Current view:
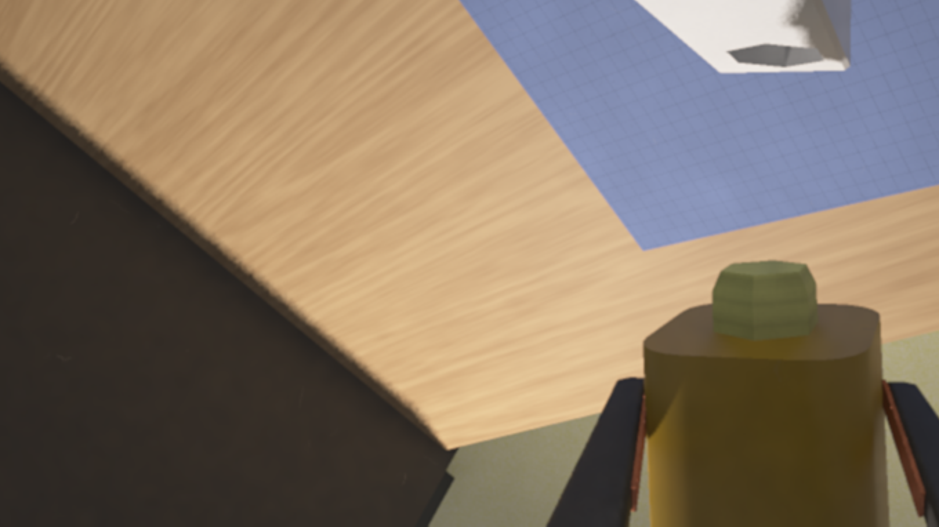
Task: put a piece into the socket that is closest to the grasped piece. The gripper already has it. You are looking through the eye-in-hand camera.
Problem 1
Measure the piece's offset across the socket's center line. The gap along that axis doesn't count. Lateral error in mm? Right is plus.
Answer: -1 mm
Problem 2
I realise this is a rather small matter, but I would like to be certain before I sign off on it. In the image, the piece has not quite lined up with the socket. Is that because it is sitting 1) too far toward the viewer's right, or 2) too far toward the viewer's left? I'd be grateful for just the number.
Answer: 2
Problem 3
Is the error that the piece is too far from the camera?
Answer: No
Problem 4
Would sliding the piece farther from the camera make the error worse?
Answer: No
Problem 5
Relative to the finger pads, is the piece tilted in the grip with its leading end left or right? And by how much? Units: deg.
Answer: Left, 3°
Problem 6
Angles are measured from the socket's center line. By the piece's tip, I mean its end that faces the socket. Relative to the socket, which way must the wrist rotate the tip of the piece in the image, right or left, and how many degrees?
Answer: Right, 4 degrees
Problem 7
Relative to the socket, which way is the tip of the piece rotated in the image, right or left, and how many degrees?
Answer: Left, 4 degrees
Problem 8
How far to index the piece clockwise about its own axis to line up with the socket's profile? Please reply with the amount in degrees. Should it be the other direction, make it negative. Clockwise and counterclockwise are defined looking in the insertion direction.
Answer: 1
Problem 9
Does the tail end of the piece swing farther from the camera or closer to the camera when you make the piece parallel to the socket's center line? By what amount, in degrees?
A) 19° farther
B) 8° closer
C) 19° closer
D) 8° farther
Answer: B
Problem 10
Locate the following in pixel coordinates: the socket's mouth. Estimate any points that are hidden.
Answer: (775, 56)
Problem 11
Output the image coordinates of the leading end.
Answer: (763, 267)
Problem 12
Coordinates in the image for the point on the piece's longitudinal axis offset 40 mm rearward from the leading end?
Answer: (774, 511)
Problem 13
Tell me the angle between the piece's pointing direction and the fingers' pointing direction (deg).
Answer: 72°
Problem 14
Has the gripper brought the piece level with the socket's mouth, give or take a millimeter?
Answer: No
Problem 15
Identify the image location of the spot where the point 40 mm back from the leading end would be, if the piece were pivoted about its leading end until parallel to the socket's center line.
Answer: (756, 525)
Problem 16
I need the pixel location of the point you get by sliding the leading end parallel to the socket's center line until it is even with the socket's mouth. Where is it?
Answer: (770, 46)
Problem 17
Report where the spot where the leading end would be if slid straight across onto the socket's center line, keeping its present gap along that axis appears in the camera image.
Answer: (769, 266)
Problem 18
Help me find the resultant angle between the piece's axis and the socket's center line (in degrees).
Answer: 9°
